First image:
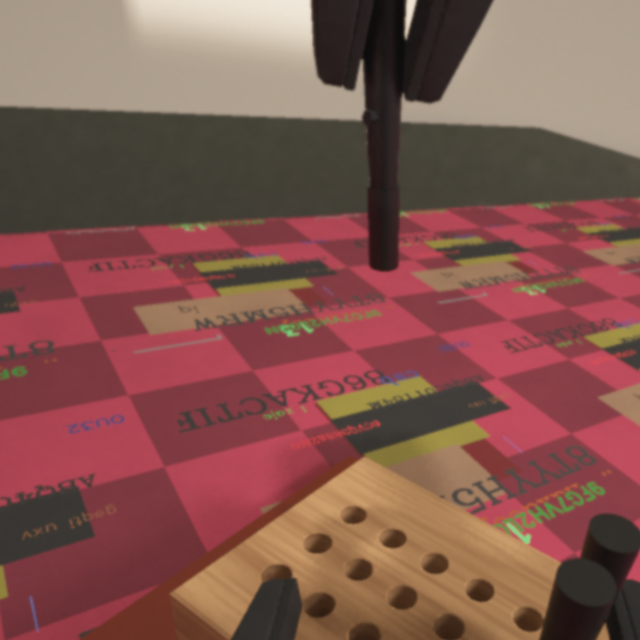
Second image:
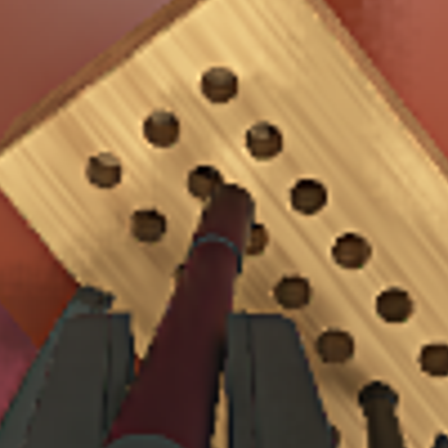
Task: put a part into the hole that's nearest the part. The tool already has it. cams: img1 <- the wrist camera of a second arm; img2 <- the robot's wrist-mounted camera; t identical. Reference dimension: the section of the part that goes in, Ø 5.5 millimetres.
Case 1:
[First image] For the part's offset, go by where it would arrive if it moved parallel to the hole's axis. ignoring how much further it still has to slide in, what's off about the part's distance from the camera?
it's too far

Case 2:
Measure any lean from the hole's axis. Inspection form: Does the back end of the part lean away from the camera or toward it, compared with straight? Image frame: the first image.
The back end leans 2° toward the camera.

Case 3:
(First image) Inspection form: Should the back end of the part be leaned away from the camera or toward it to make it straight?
The back end should be leaned 2° away from the camera.

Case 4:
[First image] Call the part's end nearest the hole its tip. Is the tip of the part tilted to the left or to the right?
The tip is tilted to the right.

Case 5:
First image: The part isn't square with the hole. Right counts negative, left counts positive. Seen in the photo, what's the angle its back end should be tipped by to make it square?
-4°

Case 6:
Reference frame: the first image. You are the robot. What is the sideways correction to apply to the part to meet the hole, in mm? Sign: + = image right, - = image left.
-3 mm
